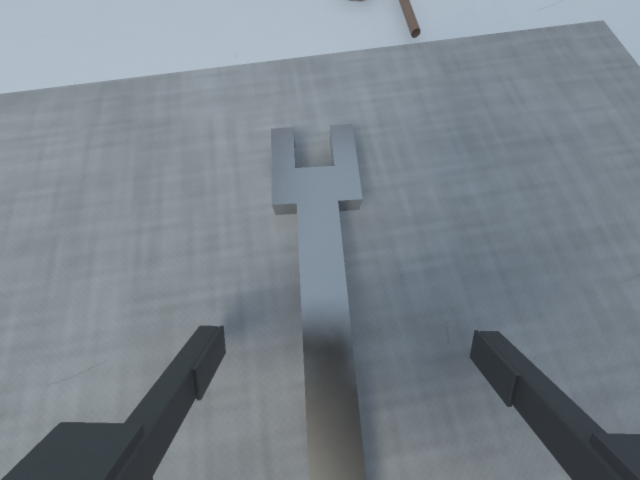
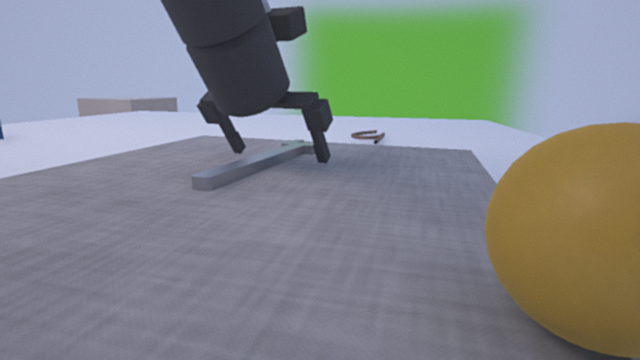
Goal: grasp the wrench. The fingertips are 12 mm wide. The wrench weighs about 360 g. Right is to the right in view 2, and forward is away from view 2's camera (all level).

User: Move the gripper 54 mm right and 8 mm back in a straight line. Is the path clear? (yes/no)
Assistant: no
